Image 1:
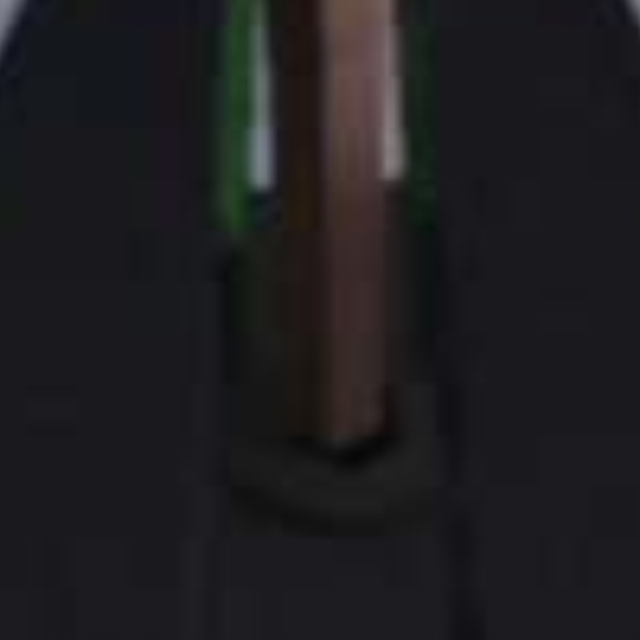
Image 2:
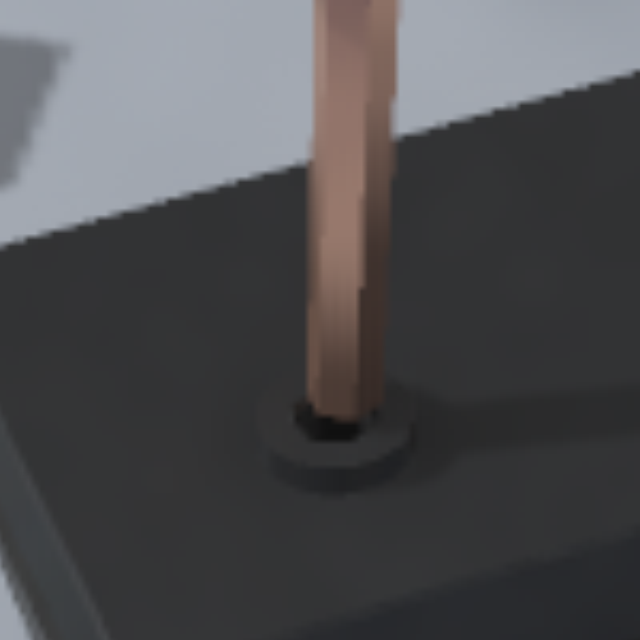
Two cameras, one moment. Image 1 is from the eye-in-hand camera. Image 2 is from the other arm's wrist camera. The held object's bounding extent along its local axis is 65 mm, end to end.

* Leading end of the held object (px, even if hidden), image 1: [330, 405]
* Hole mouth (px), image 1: [343, 417]
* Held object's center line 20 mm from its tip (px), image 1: [327, 249]
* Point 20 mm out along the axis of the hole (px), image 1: [362, 253]
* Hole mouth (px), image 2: [335, 413]
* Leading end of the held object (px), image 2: [344, 401]
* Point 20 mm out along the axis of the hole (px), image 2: [329, 245]
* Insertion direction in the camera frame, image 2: [0.06, 0.66, 0.75]
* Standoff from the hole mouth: 1.4 mm
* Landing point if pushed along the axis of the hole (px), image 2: [344, 412]
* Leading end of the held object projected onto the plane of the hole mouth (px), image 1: [329, 416]

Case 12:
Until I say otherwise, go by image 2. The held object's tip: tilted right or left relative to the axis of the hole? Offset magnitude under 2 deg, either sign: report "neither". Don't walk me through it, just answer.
Left

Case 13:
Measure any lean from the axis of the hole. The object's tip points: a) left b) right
a

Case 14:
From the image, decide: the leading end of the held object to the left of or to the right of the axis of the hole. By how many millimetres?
0.9 mm right

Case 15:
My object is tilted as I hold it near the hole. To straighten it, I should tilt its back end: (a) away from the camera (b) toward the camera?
b

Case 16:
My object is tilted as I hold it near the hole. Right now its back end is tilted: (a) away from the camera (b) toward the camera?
a

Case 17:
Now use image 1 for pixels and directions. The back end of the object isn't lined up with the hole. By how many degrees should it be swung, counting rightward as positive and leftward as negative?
+3°

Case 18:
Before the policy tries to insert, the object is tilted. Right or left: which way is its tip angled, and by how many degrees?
Right, 3 degrees
